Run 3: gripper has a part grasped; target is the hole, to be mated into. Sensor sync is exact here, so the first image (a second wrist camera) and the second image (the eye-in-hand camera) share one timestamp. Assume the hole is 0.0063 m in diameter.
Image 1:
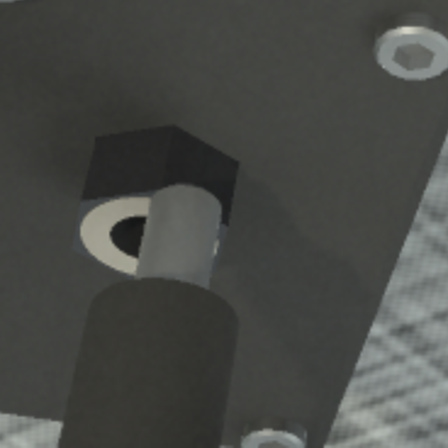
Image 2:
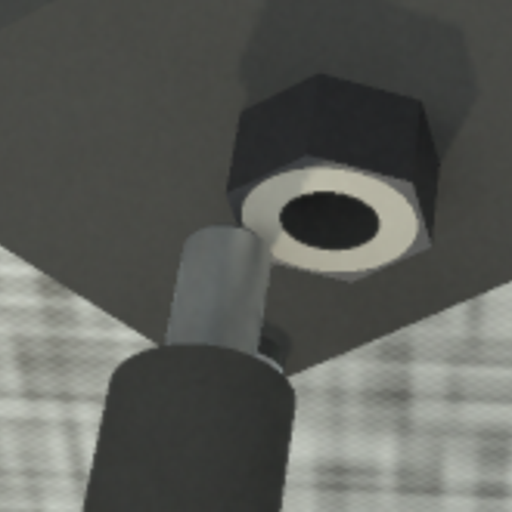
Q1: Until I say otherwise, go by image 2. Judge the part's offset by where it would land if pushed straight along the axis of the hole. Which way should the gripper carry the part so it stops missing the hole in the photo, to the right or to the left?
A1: It should carry it to the right.
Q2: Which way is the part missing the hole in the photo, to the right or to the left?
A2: It's missing it to the left.
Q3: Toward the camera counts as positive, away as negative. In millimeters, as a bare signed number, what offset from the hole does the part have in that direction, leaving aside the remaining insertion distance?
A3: -3.3
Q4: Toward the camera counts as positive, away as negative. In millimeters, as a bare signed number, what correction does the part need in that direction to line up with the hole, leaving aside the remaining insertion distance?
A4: 3.3
